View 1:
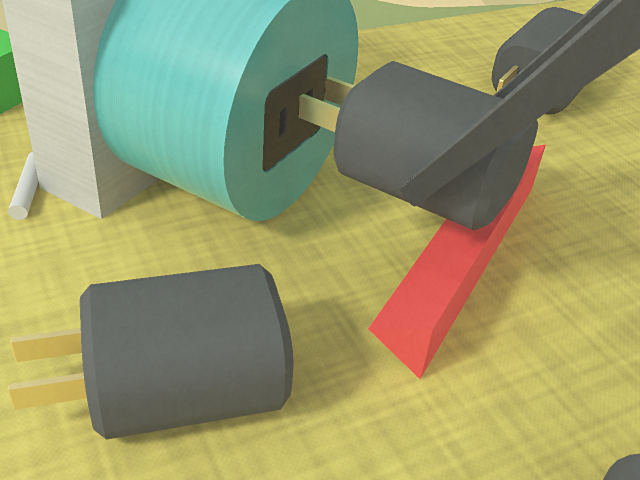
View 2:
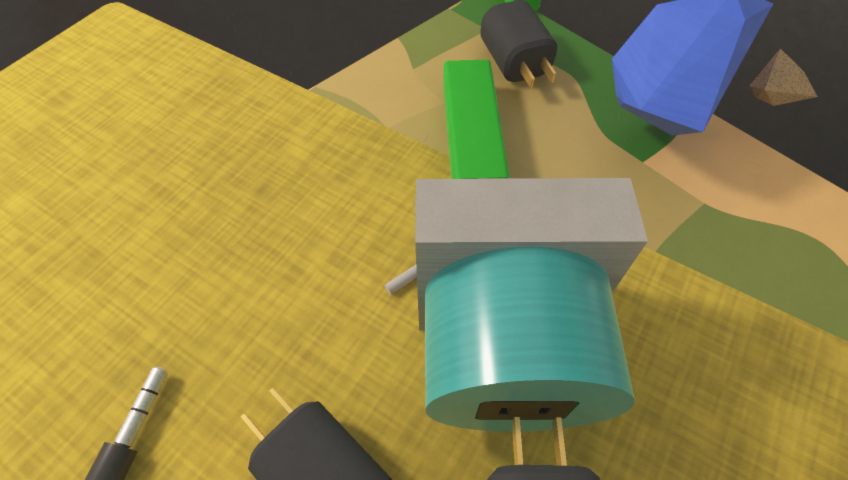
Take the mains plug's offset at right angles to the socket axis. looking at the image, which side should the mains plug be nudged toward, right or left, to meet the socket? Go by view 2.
left
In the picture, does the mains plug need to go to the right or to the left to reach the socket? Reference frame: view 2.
It needs to go to the left.
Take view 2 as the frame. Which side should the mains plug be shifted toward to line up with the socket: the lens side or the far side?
the far side
